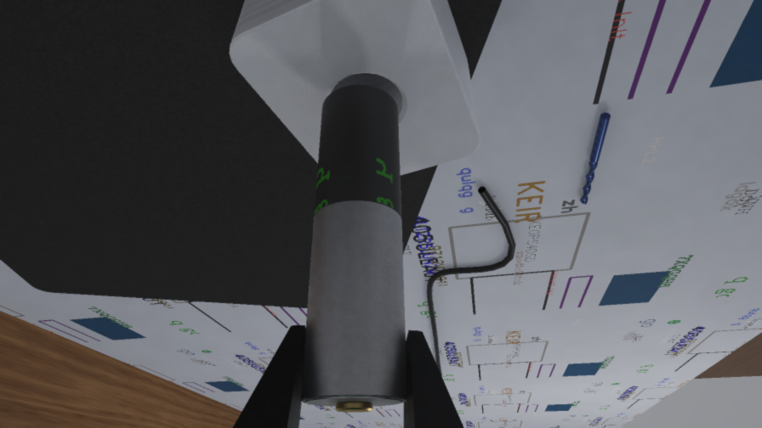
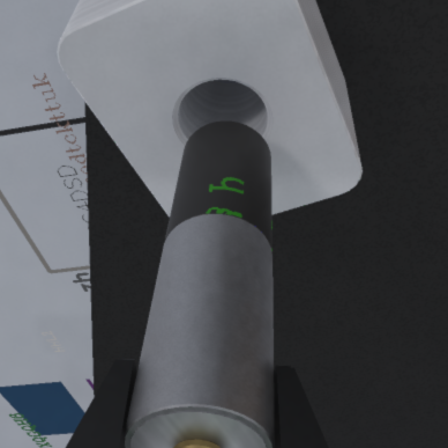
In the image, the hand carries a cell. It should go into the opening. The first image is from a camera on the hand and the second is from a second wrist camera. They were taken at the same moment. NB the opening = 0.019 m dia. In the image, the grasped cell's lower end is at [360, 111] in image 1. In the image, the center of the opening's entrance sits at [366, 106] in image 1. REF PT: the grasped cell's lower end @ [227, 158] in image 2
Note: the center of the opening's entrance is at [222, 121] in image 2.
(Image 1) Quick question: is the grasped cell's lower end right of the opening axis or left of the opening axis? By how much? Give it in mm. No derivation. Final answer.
1.5 mm left

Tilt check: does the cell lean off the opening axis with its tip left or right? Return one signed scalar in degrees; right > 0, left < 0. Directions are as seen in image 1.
-1.1

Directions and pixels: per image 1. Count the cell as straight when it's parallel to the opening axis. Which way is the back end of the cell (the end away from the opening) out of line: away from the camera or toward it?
Away from the camera

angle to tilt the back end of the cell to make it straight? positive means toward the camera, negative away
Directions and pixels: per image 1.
+6.3°

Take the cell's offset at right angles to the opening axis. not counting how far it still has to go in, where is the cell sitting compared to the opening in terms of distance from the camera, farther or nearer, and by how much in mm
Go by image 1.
nearer, 4.4 mm

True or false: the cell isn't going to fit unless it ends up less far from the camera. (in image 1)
False
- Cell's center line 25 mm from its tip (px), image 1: [358, 200]
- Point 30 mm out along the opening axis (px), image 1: [363, 199]
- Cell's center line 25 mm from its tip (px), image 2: [219, 237]
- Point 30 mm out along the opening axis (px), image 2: [214, 223]
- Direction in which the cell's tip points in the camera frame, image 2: [0.04, -0.61, 0.79]
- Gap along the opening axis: 6.8 mm
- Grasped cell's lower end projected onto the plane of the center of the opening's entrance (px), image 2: [228, 139]
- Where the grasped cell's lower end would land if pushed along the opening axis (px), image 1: [361, 92]

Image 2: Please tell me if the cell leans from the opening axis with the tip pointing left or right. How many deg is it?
1.1 deg right

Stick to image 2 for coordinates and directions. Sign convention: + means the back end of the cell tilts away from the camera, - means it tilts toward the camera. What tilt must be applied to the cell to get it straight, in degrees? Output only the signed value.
+6.3
